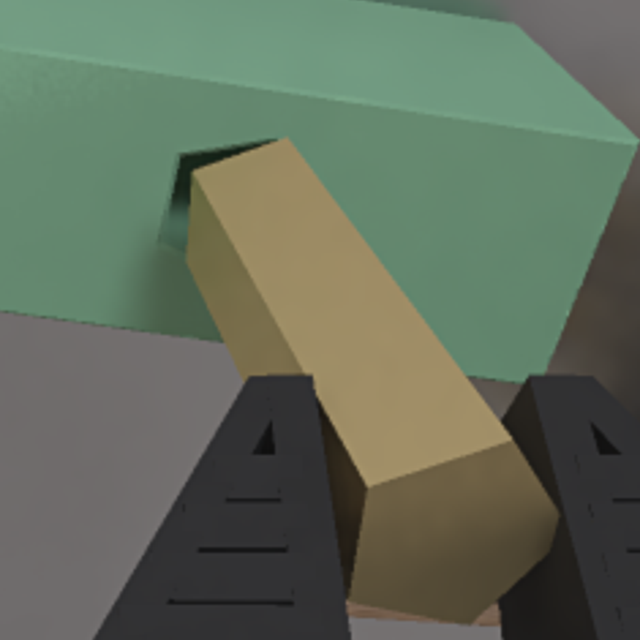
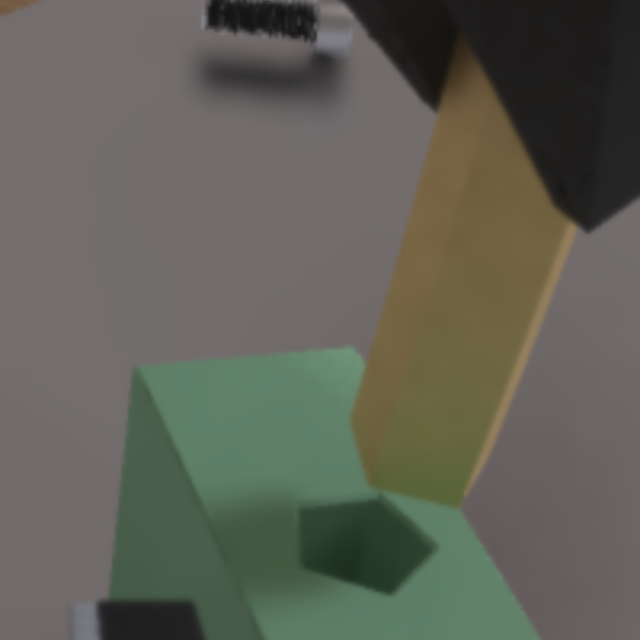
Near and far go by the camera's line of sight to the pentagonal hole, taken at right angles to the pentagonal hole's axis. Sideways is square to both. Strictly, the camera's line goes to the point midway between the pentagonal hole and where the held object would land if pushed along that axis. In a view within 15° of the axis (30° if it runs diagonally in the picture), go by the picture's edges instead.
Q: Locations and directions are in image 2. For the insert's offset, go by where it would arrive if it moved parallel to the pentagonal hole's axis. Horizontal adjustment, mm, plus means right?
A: -4 mm

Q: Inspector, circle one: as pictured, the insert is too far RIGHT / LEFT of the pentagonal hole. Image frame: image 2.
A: Right

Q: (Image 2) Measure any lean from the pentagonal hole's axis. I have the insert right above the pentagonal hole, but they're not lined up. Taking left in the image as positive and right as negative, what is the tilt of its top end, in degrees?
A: -4°

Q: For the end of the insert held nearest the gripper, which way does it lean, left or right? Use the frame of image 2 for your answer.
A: right

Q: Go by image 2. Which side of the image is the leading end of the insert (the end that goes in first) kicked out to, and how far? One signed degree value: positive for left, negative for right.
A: 4°

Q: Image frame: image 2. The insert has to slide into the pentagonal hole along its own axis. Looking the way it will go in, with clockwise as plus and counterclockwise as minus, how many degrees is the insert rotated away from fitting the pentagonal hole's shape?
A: -9°

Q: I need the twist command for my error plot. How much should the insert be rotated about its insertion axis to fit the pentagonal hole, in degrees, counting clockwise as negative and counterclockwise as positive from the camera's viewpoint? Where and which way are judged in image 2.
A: -9°

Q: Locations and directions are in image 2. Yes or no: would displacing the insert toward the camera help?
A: Yes

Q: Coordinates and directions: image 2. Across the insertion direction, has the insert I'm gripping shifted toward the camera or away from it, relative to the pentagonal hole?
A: It has shifted away from the camera.

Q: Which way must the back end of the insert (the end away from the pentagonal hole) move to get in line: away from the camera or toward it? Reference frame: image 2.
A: Away from the camera

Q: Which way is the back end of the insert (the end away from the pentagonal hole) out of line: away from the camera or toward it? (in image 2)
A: Toward it

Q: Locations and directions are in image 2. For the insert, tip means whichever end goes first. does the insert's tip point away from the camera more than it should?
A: yes
